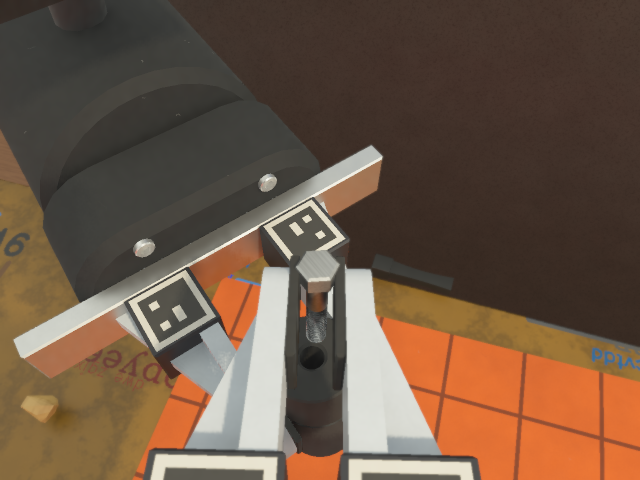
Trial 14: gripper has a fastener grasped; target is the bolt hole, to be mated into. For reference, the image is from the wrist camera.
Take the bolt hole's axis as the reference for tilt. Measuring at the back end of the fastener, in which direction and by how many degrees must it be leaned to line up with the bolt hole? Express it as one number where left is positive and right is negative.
+4°
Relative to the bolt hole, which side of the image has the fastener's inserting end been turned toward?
Left
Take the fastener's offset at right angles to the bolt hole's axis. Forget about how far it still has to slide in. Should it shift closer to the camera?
Yes
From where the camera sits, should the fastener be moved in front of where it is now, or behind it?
in front
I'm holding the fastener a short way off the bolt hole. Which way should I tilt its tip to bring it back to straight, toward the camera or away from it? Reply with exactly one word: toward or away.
away
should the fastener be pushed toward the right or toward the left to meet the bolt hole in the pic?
toward the left
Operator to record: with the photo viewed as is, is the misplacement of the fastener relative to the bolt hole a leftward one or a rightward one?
Rightward
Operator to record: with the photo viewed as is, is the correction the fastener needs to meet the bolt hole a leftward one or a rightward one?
Leftward
